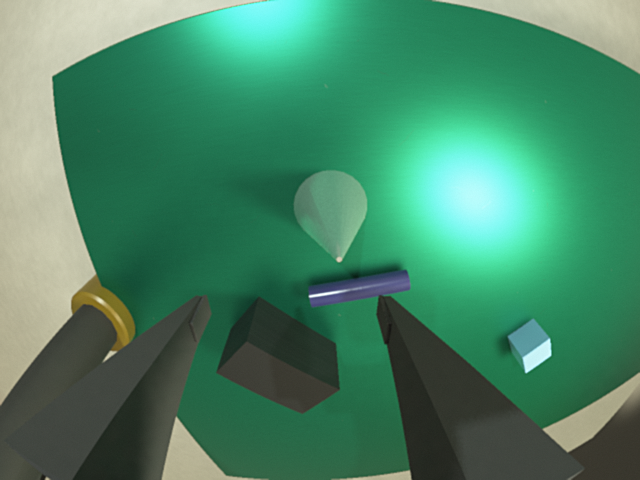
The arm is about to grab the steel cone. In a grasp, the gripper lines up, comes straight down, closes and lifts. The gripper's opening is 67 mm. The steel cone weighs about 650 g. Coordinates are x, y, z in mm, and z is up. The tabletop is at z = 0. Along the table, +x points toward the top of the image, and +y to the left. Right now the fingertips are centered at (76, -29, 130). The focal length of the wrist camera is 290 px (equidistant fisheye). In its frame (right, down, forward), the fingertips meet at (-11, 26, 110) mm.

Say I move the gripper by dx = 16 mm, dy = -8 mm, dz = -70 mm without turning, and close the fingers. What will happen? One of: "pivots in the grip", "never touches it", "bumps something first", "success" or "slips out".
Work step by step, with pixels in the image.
Open fingertips: (256, 209) and (370, 208)
Their height above the table: 59 mm
Way in: clear.
Between the pads: nothing. They close 2 mm to the side of it.
Answer: never touches it

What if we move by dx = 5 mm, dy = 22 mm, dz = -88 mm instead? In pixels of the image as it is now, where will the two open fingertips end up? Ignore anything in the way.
(219, 217) and (318, 216)

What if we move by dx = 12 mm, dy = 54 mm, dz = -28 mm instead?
(130, 247) and (249, 247)
